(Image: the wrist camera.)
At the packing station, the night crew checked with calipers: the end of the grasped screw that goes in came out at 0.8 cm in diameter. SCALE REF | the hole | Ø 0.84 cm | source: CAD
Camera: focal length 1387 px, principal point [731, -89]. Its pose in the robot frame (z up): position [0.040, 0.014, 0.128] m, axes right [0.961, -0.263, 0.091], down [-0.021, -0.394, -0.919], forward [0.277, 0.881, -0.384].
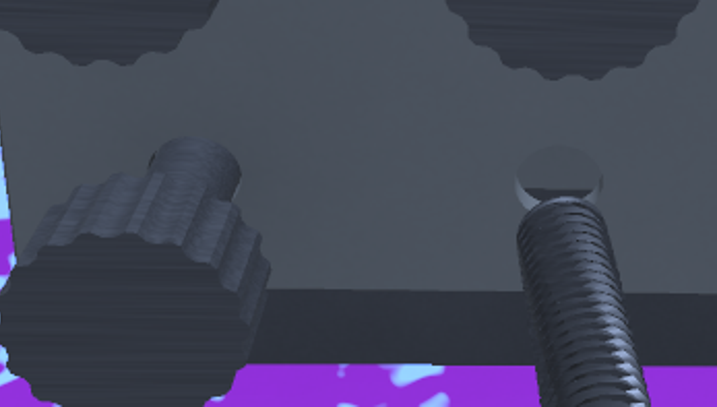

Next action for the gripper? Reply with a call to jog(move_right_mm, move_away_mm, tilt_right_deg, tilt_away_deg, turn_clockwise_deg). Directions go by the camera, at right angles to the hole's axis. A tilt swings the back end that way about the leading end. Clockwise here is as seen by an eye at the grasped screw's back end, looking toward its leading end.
jog(-0.3, 3.0, -8, 0, 0)
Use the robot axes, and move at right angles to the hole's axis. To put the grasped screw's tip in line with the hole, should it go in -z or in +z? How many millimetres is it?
-z, 3.0 mm
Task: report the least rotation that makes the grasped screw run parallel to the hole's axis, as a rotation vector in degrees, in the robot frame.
[0, 0, -8]
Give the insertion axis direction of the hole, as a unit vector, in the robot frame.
[0.17, 0.99, 0.00]
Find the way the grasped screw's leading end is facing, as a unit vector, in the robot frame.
[0.04, 1.00, 0.00]
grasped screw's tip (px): [561, 231]
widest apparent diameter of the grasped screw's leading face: 90 px
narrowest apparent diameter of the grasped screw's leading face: 72 px
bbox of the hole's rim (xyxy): [514, 145, 602, 219]
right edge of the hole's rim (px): [602, 183]
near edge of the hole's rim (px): [559, 145]
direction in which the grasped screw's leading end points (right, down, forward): [-0.23, -0.39, 0.89]
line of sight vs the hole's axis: 34°
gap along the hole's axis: 11.8 mm
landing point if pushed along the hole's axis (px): [563, 156]
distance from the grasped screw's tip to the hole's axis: 3.0 mm
